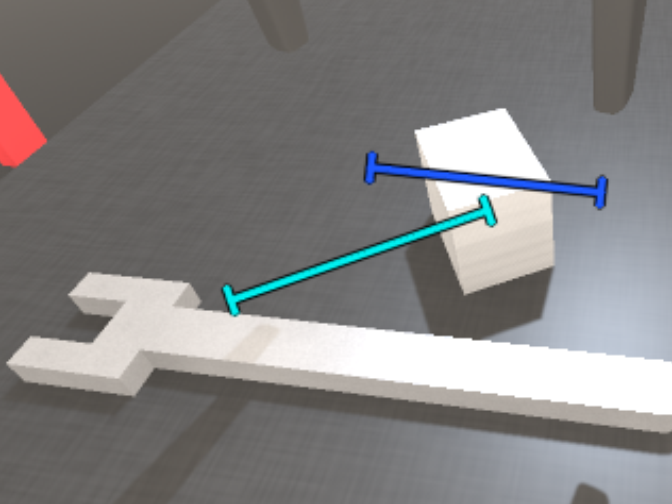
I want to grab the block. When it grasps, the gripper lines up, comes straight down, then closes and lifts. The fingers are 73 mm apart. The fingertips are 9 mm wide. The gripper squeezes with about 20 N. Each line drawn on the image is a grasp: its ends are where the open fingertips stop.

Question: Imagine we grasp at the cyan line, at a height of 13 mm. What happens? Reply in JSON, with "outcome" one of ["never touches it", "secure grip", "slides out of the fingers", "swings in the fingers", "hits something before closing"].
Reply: {"outcome": "hits something before closing"}
